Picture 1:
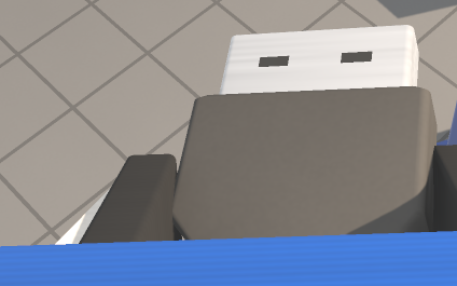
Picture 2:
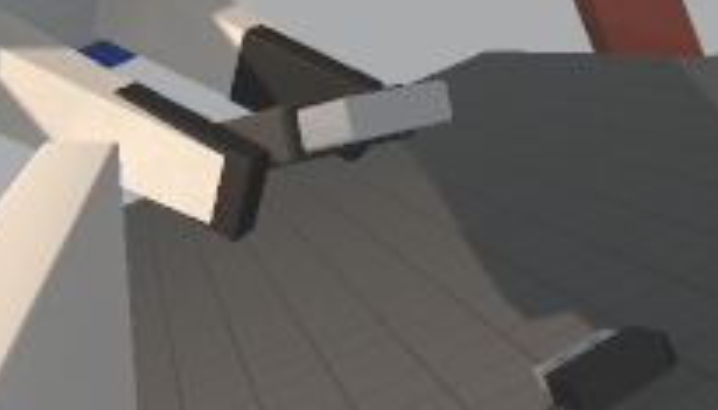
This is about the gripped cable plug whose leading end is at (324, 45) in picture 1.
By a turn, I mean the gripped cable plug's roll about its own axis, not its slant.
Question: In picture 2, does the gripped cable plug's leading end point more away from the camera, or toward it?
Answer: Toward

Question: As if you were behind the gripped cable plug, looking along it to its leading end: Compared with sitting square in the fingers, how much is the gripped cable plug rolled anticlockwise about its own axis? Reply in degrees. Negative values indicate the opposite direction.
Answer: 13

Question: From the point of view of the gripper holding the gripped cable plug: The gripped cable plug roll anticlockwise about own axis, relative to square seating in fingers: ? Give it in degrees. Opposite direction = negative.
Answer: 13
